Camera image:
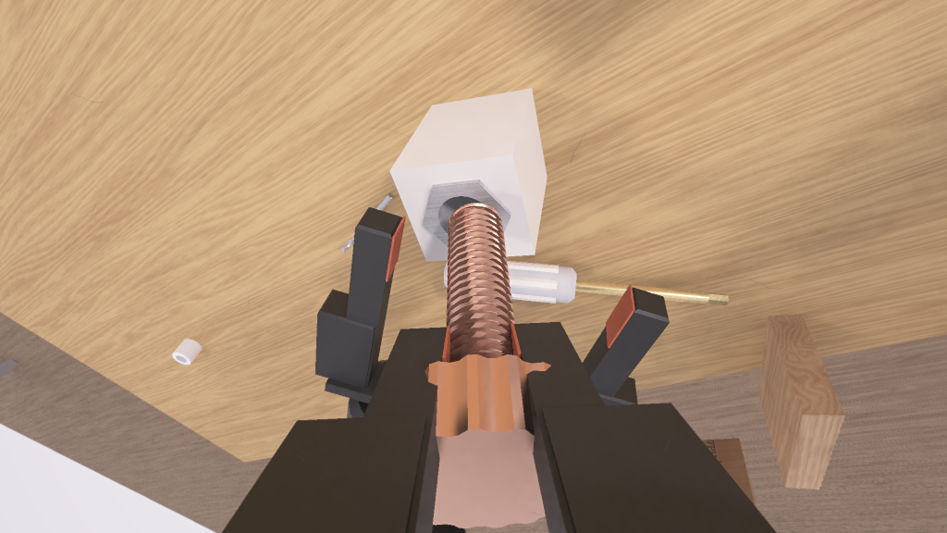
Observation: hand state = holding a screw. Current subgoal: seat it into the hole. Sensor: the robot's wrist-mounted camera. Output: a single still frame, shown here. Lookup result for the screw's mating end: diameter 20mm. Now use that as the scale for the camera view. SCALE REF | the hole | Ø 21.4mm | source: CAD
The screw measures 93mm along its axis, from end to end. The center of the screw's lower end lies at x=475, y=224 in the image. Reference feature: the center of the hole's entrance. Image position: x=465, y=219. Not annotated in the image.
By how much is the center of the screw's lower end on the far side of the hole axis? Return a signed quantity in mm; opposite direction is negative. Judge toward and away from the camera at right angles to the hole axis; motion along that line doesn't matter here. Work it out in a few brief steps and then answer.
Tip at x=475, y=224, hole at x=465, y=219
Gap along the axis ≈ 8.5 mm
Pushed straight in, it lands at x=480, y=210
Its miss has a component of 13.6 px nearer to the camera
Scale that way ≈ 2.1 px/mm
Offset = 13.6 / 2.1 = 6.5 mm
So: -6.5
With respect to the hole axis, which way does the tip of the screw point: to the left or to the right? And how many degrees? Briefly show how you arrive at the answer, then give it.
Tip at x=475, y=224
50 mm back along its center line: x=480, y=331
If it were straight, that would be at x=441, y=329
The difference has a component of 37.5 px to the right
At about 3.54 px/mm, that's 37.5 / 3.54 = 10.6 mm
Its tail end leans asin(10.6 / 50) = 12° that way, so its tip points to the left
So: Left, 12°
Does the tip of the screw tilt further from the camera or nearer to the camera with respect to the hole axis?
Further
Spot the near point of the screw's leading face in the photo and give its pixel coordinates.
x=482, y=203
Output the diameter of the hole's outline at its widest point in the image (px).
56 px
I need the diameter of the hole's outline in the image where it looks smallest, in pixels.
43 px
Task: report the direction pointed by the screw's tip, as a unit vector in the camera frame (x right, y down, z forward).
[-0.03, -0.66, 0.75]
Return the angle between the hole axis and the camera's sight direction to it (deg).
39°
